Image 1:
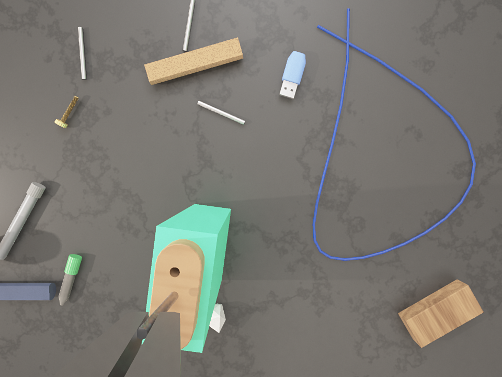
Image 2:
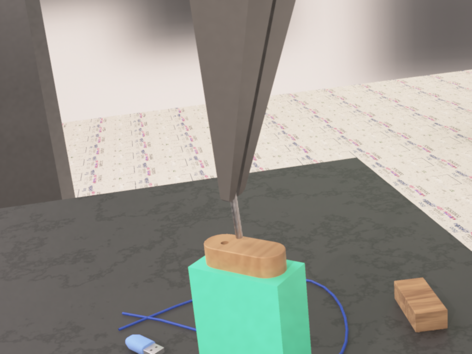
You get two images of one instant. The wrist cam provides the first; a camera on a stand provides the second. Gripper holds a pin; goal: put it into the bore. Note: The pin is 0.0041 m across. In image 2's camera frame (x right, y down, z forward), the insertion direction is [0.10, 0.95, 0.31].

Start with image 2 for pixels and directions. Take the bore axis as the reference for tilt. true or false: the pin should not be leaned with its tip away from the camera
true

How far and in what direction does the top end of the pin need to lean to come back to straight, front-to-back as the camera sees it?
3.3° away from the camera

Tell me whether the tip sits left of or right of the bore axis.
right

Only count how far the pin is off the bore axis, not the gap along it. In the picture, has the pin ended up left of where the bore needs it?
No

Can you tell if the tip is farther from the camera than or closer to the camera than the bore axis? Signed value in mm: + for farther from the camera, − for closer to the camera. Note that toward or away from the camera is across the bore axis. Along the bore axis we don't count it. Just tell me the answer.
-4.3

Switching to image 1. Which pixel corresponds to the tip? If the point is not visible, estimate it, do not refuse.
[174, 295]

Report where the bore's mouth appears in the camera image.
[174, 272]

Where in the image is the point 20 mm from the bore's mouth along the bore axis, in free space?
[164, 285]

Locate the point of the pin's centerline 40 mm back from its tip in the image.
[142, 332]

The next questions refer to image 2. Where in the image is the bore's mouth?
[224, 242]

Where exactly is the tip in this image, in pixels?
[239, 237]

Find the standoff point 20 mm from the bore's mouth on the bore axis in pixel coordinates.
[221, 210]

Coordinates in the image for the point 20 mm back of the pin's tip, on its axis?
[234, 205]

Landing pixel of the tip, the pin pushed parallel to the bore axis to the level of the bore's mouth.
[240, 244]

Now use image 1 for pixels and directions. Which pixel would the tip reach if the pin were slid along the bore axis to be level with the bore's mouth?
[176, 292]

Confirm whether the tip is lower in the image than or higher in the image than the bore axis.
lower
